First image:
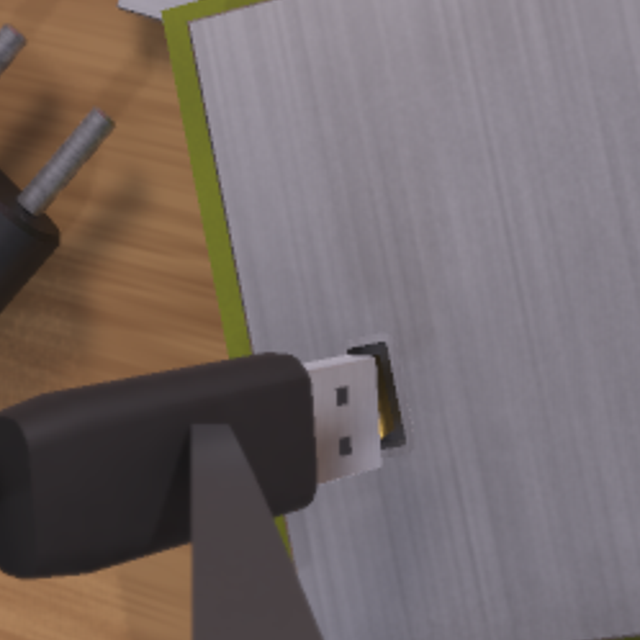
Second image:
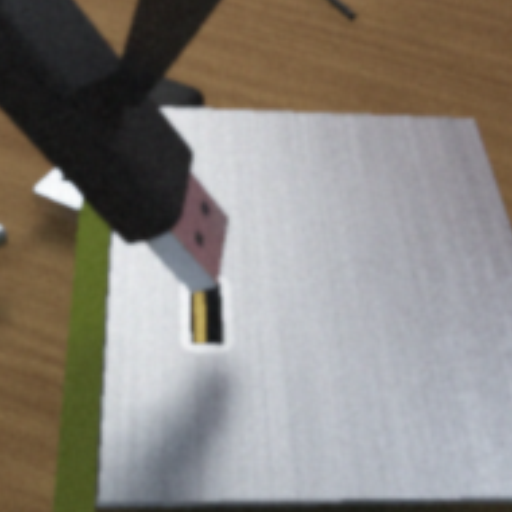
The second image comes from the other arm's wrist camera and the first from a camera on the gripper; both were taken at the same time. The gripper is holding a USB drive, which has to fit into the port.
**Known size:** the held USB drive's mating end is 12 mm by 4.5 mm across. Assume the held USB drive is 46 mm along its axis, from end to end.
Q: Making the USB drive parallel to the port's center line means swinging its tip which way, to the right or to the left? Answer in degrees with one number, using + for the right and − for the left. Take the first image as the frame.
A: -33

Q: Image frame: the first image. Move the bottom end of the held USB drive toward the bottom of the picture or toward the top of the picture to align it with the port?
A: Up

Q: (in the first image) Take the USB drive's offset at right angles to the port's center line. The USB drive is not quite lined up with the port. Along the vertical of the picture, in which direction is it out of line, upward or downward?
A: Downward

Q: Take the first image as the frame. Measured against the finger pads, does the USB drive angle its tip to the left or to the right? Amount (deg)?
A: Right, 49 degrees

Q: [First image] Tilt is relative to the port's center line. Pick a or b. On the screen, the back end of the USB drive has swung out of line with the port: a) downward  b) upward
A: a

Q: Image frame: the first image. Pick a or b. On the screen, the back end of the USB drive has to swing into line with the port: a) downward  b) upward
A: b

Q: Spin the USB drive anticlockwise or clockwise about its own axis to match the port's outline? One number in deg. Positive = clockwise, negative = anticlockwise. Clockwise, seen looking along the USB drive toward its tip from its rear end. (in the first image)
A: -11

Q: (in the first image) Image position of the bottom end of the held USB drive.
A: x=364, y=410

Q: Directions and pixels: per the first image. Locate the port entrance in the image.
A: x=376, y=396

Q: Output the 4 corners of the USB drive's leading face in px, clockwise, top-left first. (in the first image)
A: x=345, y=354, x=376, y=356, x=383, y=467, x=351, y=463

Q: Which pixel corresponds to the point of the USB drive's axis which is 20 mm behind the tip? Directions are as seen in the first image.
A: x=227, y=443

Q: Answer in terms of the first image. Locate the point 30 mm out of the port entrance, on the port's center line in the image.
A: x=335, y=414

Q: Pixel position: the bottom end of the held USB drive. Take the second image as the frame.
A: x=210, y=255

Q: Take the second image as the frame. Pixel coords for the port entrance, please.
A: x=206, y=312

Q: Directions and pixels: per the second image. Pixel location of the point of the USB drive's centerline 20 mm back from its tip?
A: x=123, y=153

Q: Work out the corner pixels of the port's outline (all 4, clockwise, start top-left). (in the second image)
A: x=188, y=281, x=222, y=282, x=225, y=345, x=189, y=345

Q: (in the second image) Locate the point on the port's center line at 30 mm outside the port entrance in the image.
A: x=218, y=138

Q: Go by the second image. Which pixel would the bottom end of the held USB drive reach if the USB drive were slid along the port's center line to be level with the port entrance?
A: x=206, y=317

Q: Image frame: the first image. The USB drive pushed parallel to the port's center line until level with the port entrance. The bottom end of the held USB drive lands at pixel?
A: x=377, y=404

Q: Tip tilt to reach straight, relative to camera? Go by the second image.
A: 3° toward the camera.

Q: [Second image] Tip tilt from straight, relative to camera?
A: 3° away from the camera.
